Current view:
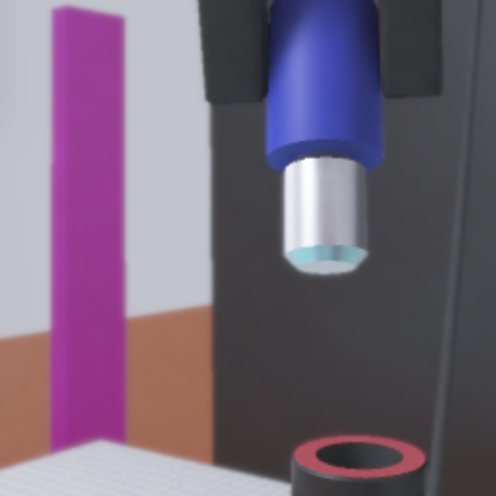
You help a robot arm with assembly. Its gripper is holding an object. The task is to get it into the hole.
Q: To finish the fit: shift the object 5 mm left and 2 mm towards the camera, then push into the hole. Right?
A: No. That move goes the wrong way. Swing the object's rear end 3° right and 18° towards the camera, pivoting on its tip. Move the object 5 mm right and 2 mm towards the camera. Then guide it straight in.
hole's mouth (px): [359, 455]
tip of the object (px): [326, 267]
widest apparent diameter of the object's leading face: 58 px
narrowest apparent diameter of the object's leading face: 13 px
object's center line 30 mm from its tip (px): [324, 47]
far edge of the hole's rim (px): [359, 442]
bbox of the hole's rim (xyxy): [315, 442, 403, 470]
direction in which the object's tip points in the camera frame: [0.02, 0.94, -0.35]
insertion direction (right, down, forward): [-0.03, 1.00, -0.04]
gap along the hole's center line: 22 mm
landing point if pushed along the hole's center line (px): [321, 449]
